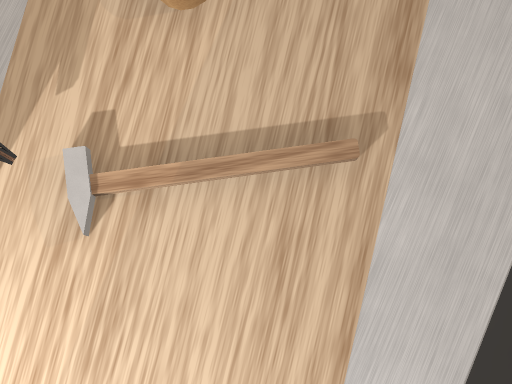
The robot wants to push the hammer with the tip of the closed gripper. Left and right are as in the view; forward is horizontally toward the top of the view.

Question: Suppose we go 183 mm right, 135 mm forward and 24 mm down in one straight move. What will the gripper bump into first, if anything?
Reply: Nothing
